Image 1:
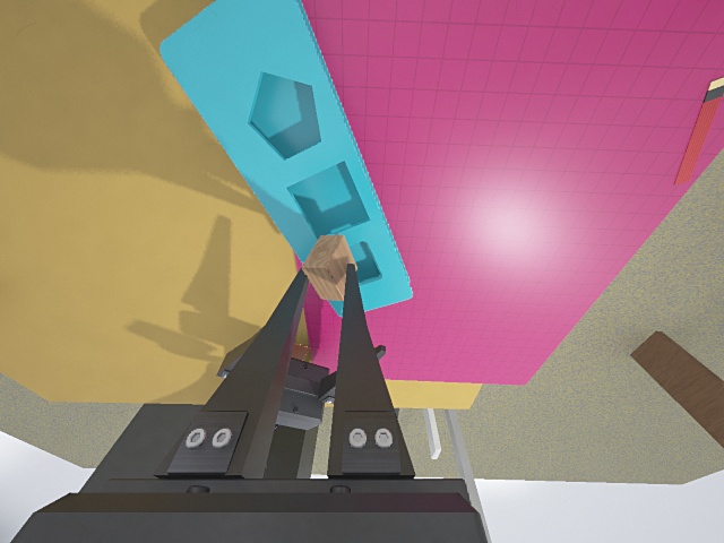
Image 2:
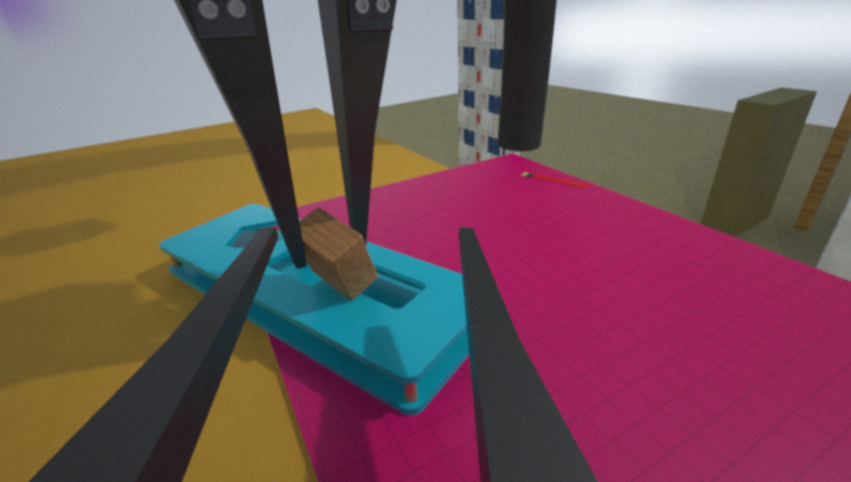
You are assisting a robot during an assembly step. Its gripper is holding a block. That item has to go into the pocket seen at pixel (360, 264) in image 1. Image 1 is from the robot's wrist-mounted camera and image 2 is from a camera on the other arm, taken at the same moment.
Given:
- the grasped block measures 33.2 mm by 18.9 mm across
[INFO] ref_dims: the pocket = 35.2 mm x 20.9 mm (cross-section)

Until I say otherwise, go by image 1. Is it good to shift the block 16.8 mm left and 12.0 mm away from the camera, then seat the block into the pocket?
Not yet. That move goes the wrong way. Tilt the block's tail end 13 deg right and 15 deg towards the camera, pivoting on its leading end. Roll it 9 deg counterclockwise, as seen from its tail end. Move the block 16.8 mm right and 12.0 mm away from the camera. Then slide it straight in.
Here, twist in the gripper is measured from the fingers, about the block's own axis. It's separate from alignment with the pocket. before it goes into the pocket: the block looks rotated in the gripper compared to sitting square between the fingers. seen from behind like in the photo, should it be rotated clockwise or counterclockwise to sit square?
clockwise
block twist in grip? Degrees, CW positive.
-16°
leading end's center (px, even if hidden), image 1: (339, 252)
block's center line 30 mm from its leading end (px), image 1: (323, 284)
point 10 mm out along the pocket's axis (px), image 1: (360, 272)
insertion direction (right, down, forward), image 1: [0.03, -0.59, 0.81]
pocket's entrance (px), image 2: (384, 285)
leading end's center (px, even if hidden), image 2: (344, 273)
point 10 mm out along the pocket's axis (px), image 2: (382, 268)
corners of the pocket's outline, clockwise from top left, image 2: (344, 284), (372, 265), (425, 285), (398, 308)
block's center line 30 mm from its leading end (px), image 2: (324, 233)
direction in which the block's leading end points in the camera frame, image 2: [0.15, 0.65, 0.74]
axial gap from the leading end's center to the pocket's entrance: 5.5 mm
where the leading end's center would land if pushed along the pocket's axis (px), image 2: (345, 281)
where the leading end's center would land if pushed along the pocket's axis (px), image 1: (340, 248)
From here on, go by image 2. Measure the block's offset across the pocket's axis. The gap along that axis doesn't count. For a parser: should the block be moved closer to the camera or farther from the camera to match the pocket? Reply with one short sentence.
It should be moved closer to the camera.
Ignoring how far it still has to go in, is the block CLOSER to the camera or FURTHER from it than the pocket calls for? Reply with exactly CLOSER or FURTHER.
FURTHER
